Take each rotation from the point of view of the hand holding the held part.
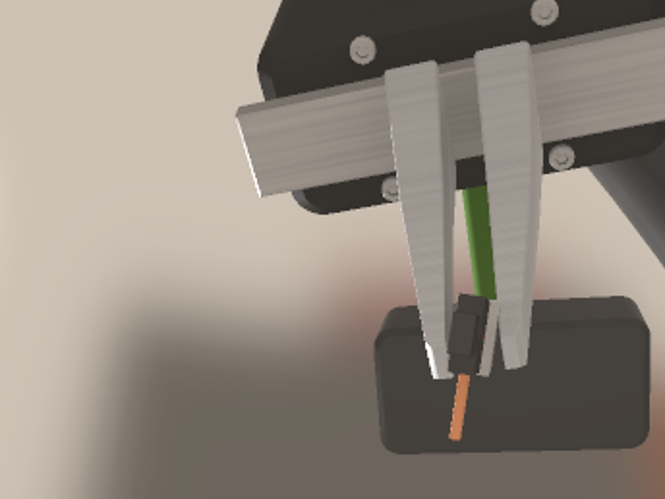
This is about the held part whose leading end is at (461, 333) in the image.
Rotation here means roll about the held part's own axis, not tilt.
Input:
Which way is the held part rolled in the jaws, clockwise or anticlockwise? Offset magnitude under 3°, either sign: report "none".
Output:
Anticlockwise
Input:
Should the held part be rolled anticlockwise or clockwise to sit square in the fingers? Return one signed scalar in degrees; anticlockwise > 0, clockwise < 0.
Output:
-16.9
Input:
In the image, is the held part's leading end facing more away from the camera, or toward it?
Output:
Toward
